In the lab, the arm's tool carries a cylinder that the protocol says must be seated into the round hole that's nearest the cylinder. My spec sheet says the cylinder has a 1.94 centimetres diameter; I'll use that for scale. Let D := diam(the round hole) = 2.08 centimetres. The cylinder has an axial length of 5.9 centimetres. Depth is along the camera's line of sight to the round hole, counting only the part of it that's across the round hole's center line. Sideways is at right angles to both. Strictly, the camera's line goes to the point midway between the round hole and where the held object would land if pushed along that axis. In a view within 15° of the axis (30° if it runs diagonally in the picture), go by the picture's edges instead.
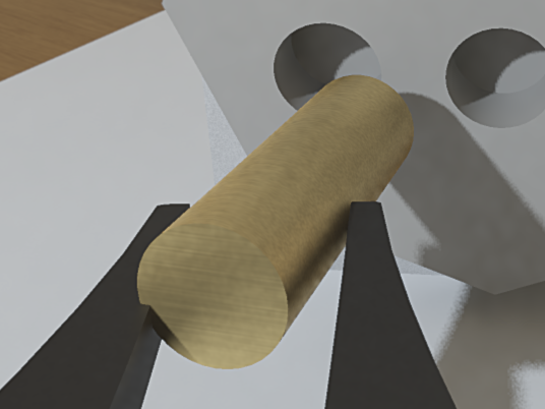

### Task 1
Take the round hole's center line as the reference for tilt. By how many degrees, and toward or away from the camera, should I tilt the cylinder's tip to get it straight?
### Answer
5 degrees, toward the camera.
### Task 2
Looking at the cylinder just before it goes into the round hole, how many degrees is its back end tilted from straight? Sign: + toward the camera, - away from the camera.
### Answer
+5°
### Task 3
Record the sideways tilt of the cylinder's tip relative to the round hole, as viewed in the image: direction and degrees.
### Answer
Right, 10°
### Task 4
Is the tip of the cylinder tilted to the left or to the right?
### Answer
The tip is tilted to the right.
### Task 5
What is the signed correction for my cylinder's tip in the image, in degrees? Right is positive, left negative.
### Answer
-10°
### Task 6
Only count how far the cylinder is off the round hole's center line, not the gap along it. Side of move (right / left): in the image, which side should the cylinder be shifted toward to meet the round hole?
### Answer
Left
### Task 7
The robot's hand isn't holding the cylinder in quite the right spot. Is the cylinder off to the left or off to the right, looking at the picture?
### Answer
It's off to the right.
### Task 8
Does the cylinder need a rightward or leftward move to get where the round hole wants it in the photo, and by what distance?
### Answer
Leftward, 9.3 mm
